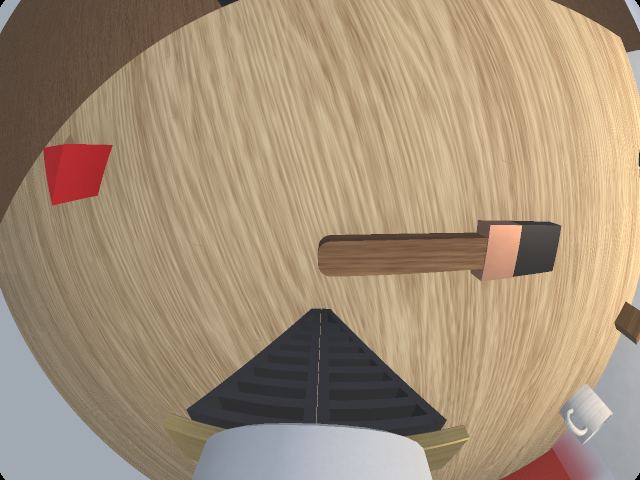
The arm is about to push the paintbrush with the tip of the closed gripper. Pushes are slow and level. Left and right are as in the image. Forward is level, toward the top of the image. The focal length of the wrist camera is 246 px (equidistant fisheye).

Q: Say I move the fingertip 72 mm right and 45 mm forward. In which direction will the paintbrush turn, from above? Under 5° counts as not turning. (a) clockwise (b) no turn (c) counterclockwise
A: a
